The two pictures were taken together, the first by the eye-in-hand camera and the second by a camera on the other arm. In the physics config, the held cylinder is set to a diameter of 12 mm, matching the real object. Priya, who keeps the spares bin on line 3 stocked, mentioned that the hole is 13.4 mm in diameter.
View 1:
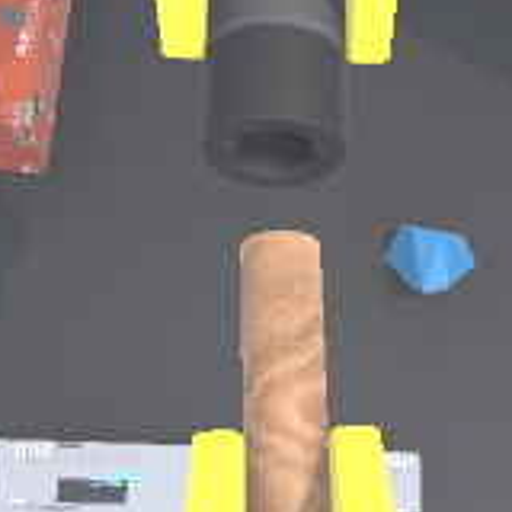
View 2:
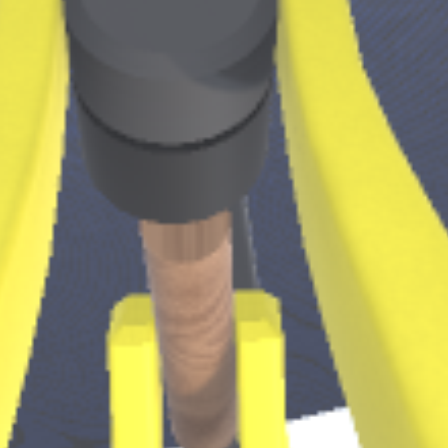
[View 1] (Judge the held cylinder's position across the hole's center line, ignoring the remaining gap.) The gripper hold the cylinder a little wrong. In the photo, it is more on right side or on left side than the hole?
Right side
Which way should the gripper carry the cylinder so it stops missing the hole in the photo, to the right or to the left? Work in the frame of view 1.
It should carry it to the left.
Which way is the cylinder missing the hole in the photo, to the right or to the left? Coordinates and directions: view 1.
It's missing it to the right.
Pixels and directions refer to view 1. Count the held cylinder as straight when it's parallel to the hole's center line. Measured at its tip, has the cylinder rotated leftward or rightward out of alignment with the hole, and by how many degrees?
Leftward, 2°
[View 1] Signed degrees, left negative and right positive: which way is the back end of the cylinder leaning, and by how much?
+2°
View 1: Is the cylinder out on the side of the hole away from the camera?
No
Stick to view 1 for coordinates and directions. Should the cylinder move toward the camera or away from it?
away
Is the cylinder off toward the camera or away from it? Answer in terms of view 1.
toward
